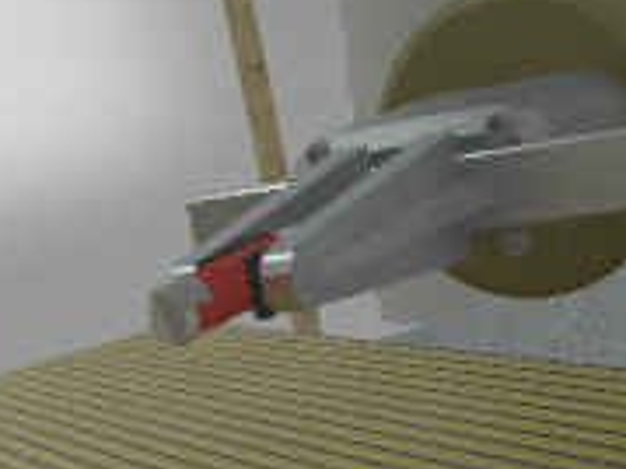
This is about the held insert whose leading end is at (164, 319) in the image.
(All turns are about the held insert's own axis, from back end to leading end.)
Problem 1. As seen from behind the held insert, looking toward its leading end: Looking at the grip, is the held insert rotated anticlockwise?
No

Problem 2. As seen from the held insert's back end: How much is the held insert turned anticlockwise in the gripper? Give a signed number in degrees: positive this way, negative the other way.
-12.6
